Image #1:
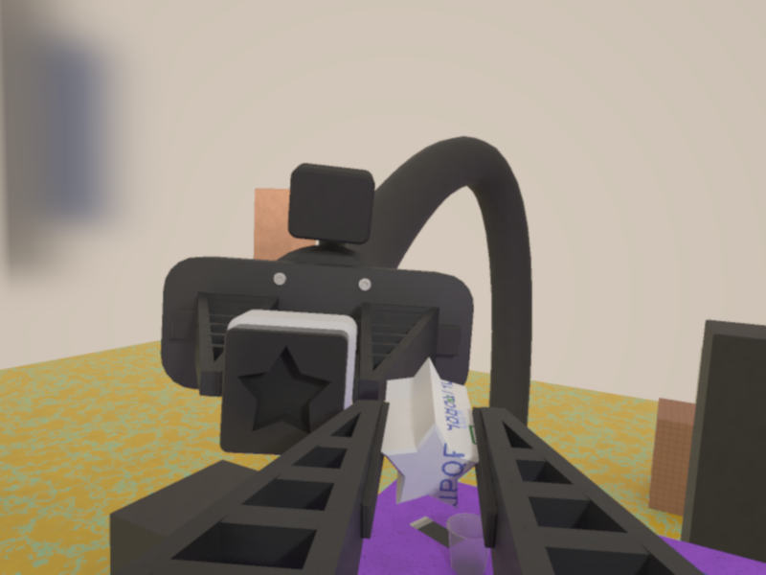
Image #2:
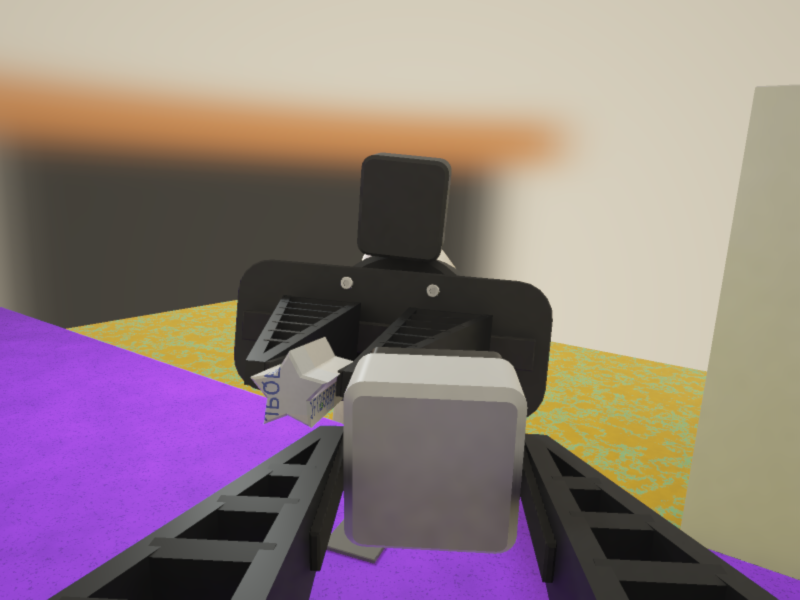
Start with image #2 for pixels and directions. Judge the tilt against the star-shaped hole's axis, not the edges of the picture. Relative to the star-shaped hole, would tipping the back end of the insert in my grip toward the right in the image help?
No
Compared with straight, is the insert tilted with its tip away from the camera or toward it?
It's tilted with its tip toward the camera.
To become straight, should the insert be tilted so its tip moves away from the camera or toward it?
It should be tilted so its tip moves away from the camera.
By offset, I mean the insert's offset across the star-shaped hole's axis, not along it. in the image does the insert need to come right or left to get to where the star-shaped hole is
right
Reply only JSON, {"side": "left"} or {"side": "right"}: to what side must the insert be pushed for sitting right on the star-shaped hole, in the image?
{"side": "right"}
